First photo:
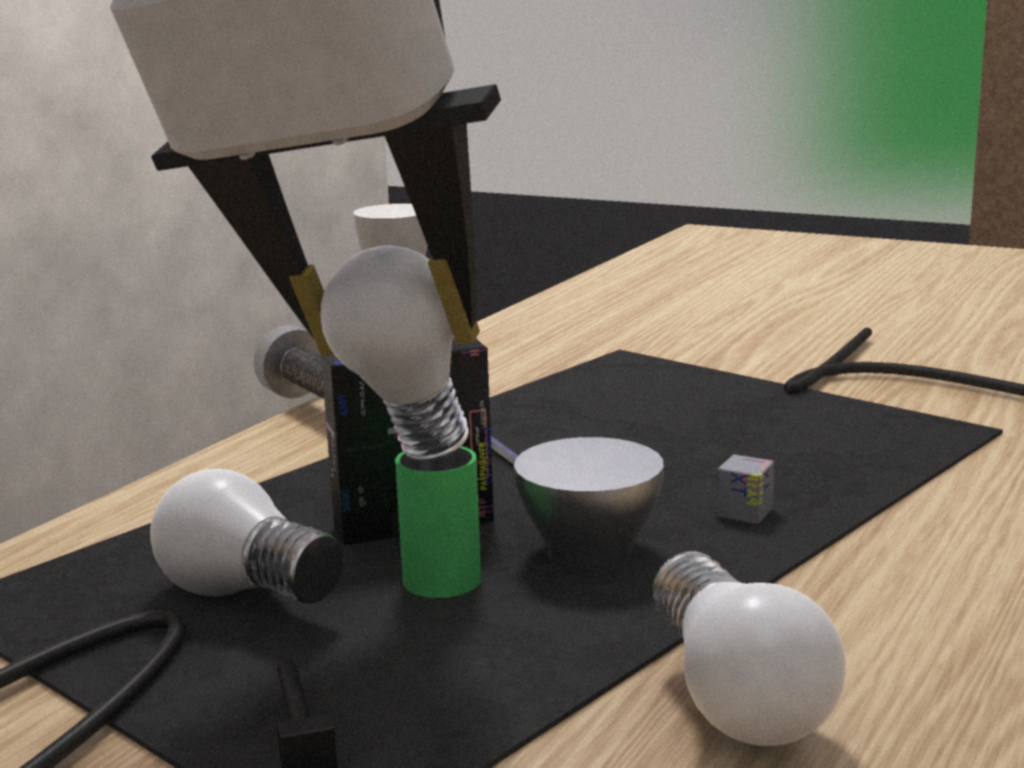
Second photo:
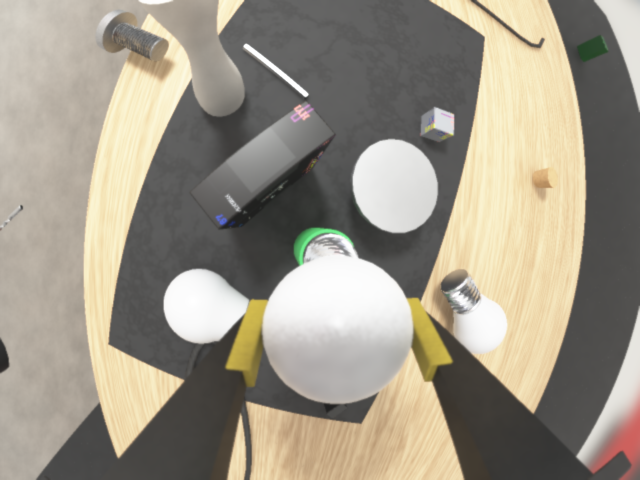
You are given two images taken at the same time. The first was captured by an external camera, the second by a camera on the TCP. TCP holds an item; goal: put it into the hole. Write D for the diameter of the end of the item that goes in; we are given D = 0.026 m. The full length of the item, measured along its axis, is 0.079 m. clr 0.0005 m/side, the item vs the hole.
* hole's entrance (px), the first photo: (435, 458)
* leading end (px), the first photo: (436, 441)
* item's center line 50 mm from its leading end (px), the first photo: (393, 326)
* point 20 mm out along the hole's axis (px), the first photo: (433, 406)
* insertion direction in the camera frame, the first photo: [0.03, 0.95, 0.31]
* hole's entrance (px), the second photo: (328, 258)
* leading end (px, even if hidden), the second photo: (330, 257)
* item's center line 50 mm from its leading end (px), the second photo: (336, 319)
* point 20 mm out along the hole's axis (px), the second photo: (336, 264)
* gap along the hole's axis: 6 mm
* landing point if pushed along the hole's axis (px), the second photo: (328, 255)
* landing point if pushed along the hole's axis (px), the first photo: (437, 456)
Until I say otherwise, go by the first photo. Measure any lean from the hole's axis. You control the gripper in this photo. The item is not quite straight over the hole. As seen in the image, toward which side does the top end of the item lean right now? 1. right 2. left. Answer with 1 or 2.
2
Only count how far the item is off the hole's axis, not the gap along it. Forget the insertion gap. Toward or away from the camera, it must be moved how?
Toward the camera
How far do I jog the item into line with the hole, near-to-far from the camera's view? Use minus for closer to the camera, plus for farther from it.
-1 mm
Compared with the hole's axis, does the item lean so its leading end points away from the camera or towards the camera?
away
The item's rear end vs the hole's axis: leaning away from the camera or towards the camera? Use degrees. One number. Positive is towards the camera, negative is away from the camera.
12.5
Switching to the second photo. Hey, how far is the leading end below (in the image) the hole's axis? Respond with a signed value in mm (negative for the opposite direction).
-1
